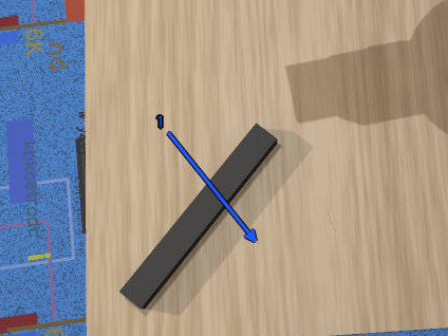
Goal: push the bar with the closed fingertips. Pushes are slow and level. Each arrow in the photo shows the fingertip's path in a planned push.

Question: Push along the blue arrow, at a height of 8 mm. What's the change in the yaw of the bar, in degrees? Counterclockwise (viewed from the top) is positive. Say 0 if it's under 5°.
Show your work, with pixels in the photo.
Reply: The push goes from (169, 133) to (254, 240).
In the photo, it goes mostly down.
The center of mass is at (201, 214).
The push's line passes right of the center of mass.
Pushing down, right of the center of mass, turns it clockwise.
Answer: -46
